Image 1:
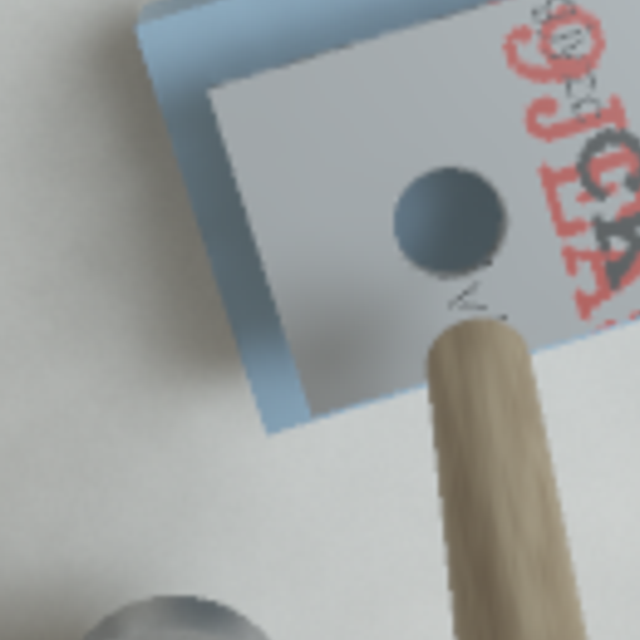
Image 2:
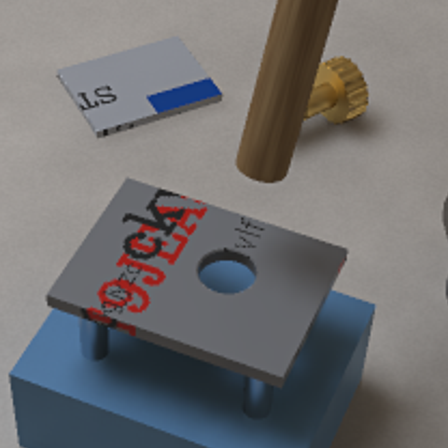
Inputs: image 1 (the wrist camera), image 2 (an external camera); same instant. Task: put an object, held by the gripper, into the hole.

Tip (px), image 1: (478,365)
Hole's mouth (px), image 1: (449,223)
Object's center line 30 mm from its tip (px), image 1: (509,566)
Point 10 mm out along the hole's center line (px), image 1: (462,247)
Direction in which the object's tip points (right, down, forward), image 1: [-0.04, -0.41, 0.91]
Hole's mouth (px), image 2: (227,270)
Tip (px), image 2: (261,166)
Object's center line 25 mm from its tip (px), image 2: (300,27)
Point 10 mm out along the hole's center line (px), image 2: (230,228)
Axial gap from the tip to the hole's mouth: 1.74 cm
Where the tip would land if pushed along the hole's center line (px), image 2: (255,242)
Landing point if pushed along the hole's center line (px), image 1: (455,313)

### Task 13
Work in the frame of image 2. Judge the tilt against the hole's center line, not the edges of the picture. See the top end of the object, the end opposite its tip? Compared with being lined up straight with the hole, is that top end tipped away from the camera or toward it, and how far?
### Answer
Away from the camera, 8.6 degrees.

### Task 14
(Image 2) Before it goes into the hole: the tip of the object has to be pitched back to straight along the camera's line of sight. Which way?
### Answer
Away from the lens

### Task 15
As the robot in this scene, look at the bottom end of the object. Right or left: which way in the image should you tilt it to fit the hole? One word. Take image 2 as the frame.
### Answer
right

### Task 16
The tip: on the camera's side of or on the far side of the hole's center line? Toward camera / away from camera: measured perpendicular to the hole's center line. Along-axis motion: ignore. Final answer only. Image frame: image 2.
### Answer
Far side

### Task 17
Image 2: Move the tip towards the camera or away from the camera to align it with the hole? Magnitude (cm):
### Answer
Towards, 0.70 cm

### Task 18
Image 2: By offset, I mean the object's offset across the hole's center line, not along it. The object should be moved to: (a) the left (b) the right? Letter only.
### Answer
a

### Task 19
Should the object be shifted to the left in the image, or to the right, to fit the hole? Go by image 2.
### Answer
It should be shifted to the left.
